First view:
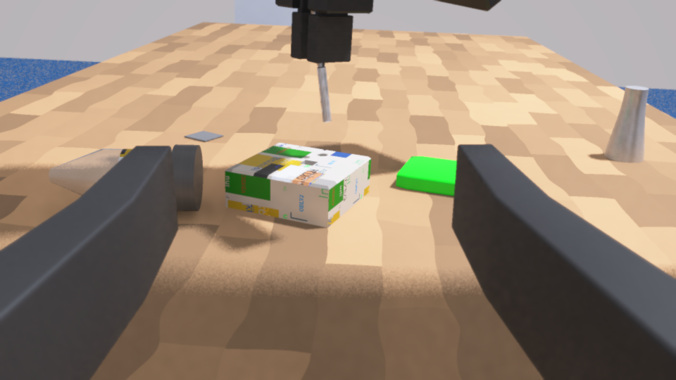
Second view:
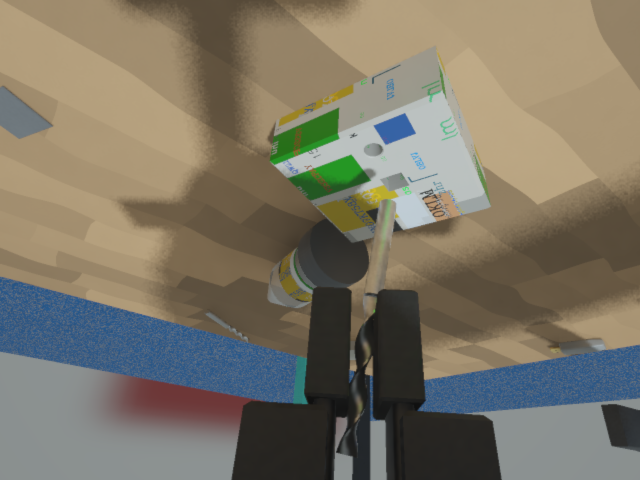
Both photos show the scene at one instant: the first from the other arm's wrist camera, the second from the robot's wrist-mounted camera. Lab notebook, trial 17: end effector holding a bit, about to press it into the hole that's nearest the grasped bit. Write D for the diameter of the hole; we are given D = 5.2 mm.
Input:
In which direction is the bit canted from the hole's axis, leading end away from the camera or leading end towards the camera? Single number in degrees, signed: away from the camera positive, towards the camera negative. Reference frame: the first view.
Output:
-5

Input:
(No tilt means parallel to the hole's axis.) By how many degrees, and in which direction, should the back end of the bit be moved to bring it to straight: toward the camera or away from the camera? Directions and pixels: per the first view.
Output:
5°, toward the camera

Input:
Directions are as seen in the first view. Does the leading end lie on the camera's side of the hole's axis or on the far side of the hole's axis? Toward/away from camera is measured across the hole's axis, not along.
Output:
Camera's side

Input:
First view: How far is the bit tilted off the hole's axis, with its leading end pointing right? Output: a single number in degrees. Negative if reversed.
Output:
8

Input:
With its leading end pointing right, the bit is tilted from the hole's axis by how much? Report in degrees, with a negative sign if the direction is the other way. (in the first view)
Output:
8
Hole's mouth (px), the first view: (322, 154)
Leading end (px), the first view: (327, 121)
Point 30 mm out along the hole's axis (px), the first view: (324, 93)
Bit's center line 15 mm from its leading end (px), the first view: (323, 90)
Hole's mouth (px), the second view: (373, 150)
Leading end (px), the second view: (388, 202)
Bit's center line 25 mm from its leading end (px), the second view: (373, 294)
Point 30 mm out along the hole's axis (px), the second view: (374, 244)
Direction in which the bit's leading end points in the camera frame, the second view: [0.21, -0.87, 0.45]
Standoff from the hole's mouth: 17 mm
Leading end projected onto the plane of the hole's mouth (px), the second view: (386, 152)
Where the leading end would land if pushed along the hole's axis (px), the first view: (325, 156)
